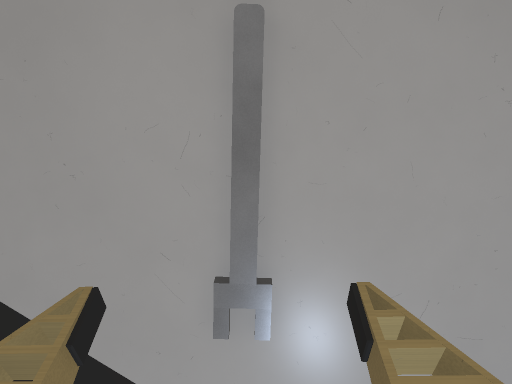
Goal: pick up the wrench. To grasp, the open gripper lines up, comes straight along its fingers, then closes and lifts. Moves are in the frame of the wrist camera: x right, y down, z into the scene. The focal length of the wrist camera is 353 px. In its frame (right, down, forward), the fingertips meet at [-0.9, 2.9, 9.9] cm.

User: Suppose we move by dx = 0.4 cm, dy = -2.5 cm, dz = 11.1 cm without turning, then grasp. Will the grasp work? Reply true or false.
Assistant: true
